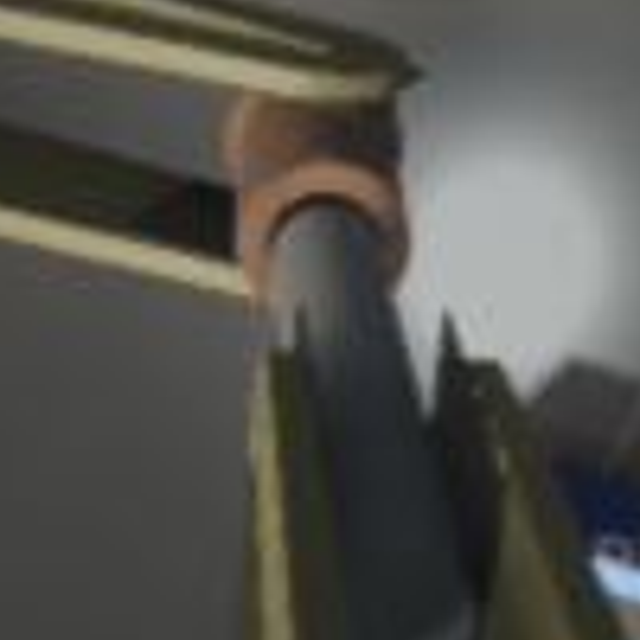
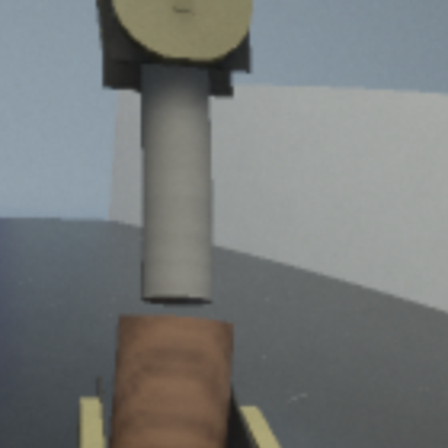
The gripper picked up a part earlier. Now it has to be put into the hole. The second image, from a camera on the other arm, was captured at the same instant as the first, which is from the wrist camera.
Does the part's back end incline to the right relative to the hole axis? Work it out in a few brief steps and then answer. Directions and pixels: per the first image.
Tip at (326, 257)
50 mm back along its center line: (375, 513)
If it were straight, that would be at (349, 532)
The difference has a component of 27.7 px to the right
At about 13.03 px/mm, that's 27.7 / 13.03 = 2.1 mm
Its back end leans asin(2.1 / 50) = 2° that way, so its tip points to the left
Final answer: yes

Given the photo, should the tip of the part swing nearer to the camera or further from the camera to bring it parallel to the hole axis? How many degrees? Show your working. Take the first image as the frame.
If it were straight, the part would be seen about 25° from end-on
It's seen about 23° from end-on
Its back end leans 25 - 23 = 2° nearer to the camera, so its tip points further from the camera
Final answer: 2 degrees nearer
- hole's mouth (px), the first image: (325, 246)
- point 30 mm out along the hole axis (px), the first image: (337, 386)
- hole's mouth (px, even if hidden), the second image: (176, 320)
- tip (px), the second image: (176, 301)
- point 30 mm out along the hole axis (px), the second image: (183, 135)
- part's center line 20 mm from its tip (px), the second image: (176, 177)
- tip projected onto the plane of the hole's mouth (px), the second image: (175, 320)
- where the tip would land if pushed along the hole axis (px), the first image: (325, 245)
